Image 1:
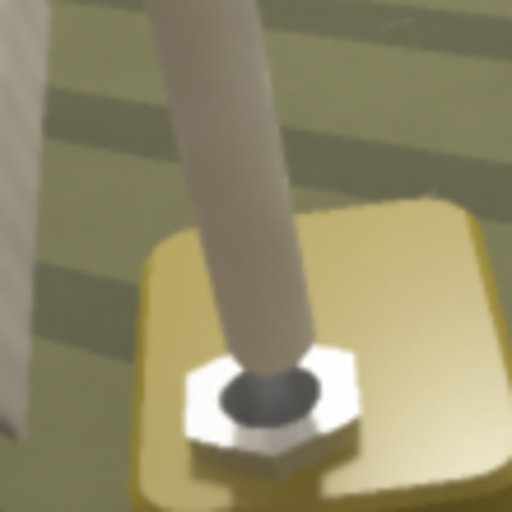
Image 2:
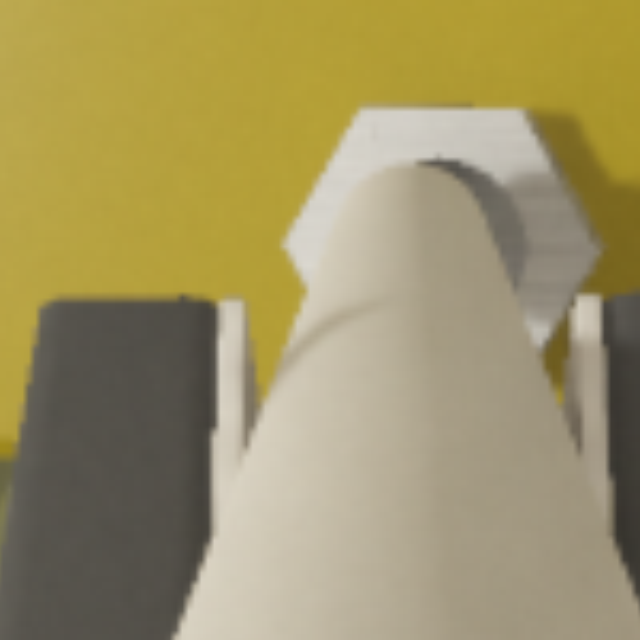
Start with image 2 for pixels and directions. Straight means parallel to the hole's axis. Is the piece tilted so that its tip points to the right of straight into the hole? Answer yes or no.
no
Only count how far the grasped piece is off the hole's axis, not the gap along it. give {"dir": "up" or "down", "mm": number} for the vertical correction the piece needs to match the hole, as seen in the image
{"dir": "down", "mm": 1.2}
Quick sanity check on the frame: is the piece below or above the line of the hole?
Above
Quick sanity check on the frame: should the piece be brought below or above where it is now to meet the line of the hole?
Below
